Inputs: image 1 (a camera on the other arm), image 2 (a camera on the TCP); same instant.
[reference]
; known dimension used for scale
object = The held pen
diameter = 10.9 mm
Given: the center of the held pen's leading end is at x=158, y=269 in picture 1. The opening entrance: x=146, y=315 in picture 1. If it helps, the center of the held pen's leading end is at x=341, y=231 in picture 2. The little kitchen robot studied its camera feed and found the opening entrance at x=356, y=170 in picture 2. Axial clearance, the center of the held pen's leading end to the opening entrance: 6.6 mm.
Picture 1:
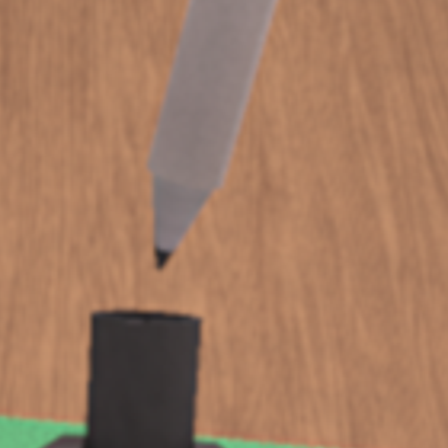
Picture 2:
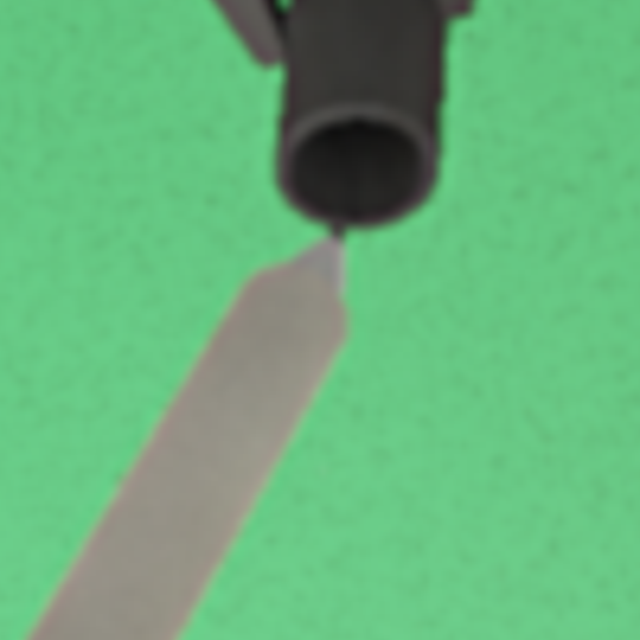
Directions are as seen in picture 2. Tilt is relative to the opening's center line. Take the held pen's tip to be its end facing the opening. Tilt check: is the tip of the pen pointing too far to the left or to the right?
right
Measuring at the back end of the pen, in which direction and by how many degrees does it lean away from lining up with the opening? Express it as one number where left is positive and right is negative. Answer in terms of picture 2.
+16°
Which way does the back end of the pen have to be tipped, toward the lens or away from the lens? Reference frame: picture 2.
Away from the lens
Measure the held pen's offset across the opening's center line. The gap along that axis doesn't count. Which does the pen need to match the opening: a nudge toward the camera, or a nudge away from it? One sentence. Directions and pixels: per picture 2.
It needs a nudge toward the camera.
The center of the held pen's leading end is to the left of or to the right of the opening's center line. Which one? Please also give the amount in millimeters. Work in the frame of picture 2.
0.9 mm left
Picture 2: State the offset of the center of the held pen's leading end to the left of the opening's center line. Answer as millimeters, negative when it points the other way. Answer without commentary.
0.9
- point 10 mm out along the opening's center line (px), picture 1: x=150, y=245
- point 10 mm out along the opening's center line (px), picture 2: x=350, y=246
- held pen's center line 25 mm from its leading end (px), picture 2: x=252, y=384
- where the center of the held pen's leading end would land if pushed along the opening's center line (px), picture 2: x=345, y=181
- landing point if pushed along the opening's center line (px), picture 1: x=155, y=315
